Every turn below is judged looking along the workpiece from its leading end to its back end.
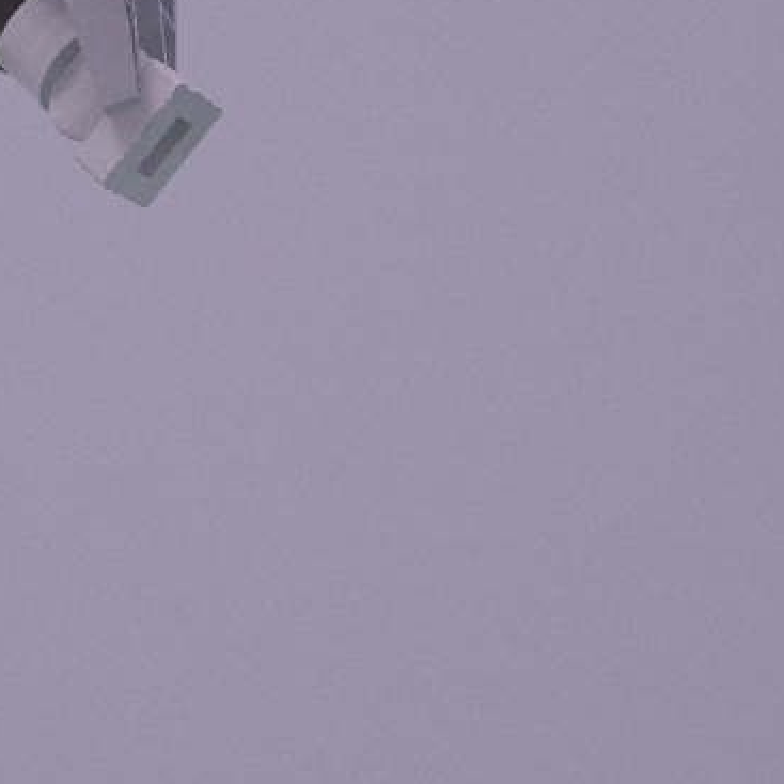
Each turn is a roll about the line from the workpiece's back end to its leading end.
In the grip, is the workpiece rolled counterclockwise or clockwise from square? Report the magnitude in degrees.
Counterclockwise, 16.5°
